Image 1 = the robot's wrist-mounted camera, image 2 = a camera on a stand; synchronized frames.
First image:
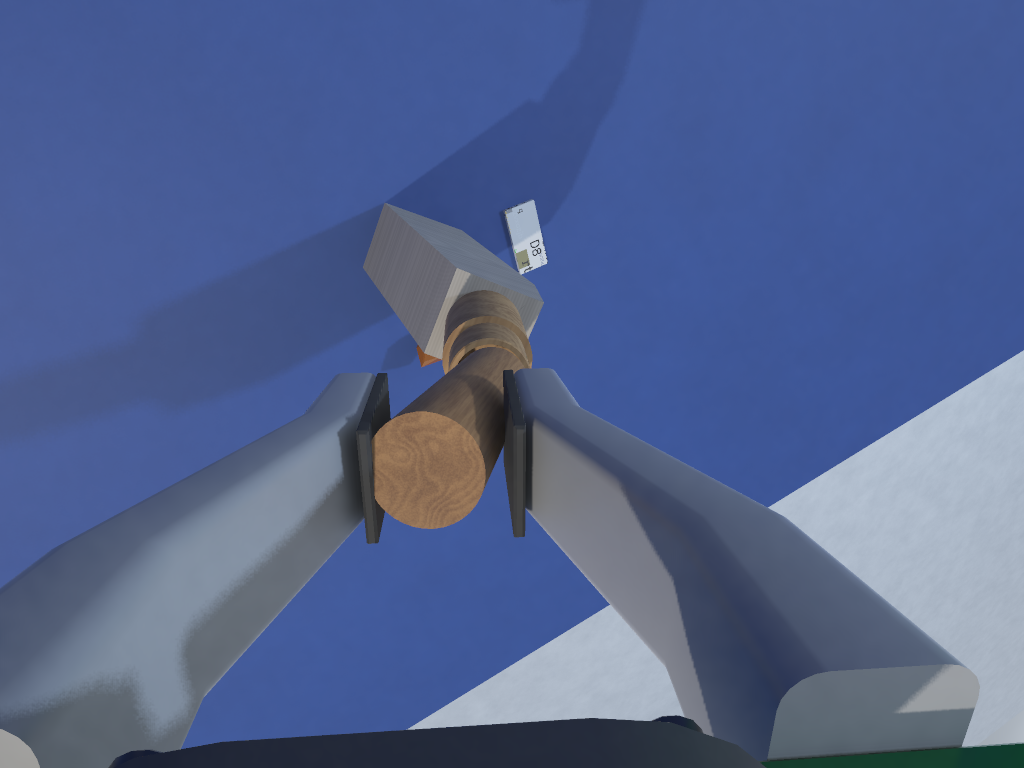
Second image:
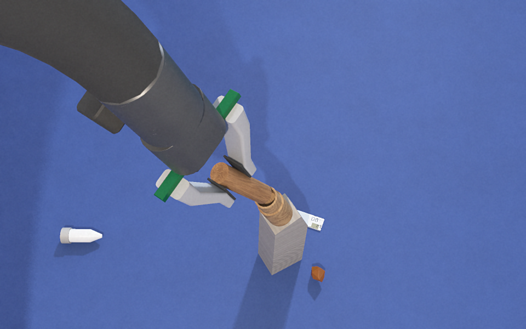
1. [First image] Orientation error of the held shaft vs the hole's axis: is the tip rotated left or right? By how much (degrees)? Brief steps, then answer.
Tip at (492, 382)
50 mm back along its center line: (453, 433)
If it were straight, that would be at (504, 473)
The difference has a component of 44.8 px left
At about 5.23 px/mm, that's 44.8 / 5.23 = 8.6 mm
Its rear end leans asin(8.6 / 50) = 10° that way, so its tip points right
Answer: Right, 10 degrees

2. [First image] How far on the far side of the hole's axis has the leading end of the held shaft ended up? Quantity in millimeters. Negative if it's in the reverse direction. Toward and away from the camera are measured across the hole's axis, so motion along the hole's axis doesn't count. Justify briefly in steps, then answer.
The first image: tip at (492, 382), hole at (489, 378)
The second image: tip at (263, 194), hole at (265, 197)
Let g be the gap along the axis, d the offset away from the first image's camera, and s the offset to the right in the first image
s ≈ 0.5 mm
In the first image it looks 1.1 mm out along the axis: 0.35 g + 0.94 d = 1.1
In the second image it looks 3.8 mm out along the axis: 0.44 g - 0.83 d + 0.34 s = 3.8
Solving: g = 6.1 mm, d = -1.1 mm
Answer: -1.1

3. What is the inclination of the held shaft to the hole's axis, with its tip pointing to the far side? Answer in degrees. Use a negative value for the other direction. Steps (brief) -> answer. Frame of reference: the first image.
Tip at (492, 382)
50 mm back along its center line: (453, 433)
If it were straight, that would be at (504, 473)
The difference has a component of 42.5 px to the near side
At about 4.68 px/mm, that's 42.5 / 4.68 = 9.1 mm
Its rear end leans asin(9.1 / 50) = 10° that way, so its tip points to the far side
Answer: 10
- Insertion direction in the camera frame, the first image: [-0.08, -0.35, 0.93]
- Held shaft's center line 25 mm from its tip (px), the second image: (248, 187)
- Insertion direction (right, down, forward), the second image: [0.29, 0.39, 0.87]
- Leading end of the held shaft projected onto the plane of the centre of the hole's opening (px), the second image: (264, 196)
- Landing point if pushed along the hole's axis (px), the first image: (491, 374)
